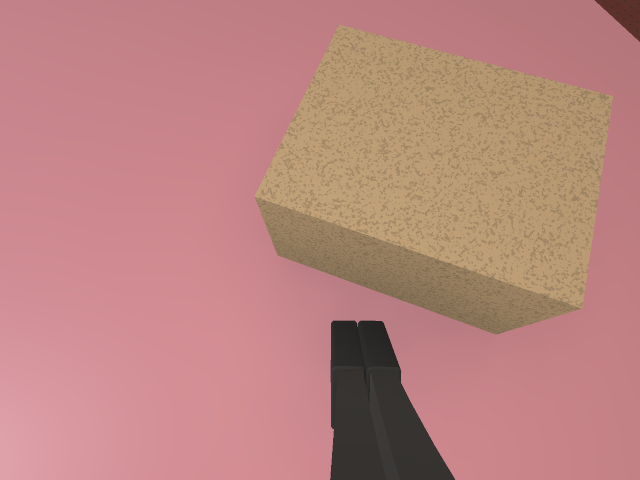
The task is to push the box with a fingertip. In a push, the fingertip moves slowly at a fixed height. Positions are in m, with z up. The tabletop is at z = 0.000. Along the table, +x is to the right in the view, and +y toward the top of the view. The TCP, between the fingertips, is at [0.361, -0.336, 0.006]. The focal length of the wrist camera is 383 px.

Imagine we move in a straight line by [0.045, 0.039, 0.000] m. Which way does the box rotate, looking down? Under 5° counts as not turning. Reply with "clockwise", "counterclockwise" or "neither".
counterclockwise
